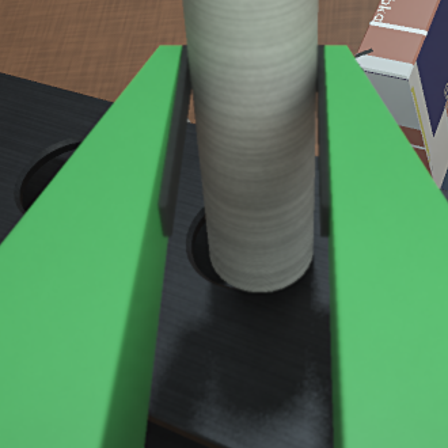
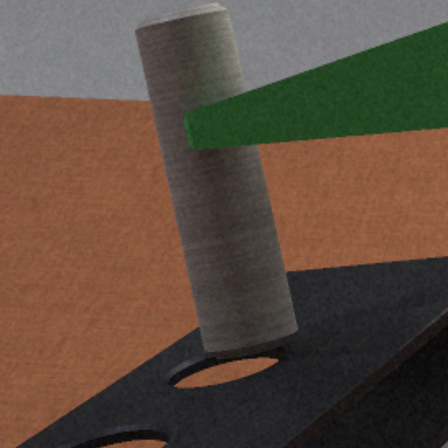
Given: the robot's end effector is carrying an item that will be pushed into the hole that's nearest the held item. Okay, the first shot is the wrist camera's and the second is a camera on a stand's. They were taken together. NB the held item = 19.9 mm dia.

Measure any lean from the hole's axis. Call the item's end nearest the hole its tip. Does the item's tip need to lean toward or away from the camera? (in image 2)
It needs to lean away from the camera.
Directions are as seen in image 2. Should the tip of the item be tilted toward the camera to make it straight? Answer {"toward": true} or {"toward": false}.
{"toward": false}
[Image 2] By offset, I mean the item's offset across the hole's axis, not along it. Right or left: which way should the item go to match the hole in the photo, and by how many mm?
Left, 6.6 mm
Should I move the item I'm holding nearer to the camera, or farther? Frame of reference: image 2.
I should move it nearer.
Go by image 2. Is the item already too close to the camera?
No
